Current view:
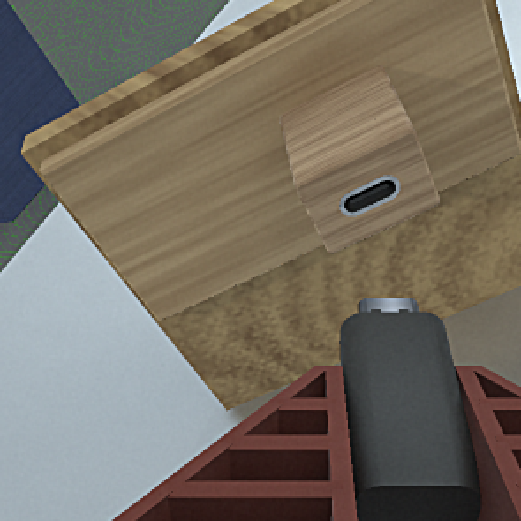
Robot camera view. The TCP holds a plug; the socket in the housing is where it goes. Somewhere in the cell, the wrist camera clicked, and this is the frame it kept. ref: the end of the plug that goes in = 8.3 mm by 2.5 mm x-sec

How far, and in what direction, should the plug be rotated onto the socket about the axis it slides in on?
25 degrees counterclockwise

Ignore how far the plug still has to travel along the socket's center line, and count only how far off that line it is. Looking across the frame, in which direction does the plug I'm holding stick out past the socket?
To the left.

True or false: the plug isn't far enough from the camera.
True

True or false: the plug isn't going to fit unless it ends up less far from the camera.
False

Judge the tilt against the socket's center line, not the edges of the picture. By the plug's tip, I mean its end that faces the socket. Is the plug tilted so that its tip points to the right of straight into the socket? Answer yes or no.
yes

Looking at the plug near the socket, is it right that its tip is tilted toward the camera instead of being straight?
No

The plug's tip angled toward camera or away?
away
